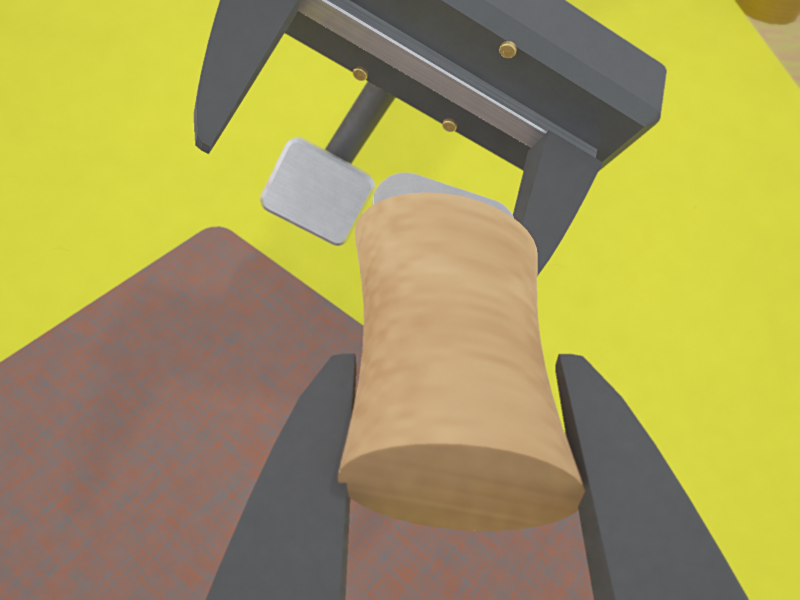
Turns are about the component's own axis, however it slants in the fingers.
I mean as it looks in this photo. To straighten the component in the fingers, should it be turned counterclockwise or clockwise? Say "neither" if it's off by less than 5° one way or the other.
Counterclockwise
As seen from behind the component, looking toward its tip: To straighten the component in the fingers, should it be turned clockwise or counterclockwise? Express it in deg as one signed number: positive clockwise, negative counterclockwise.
-22.1
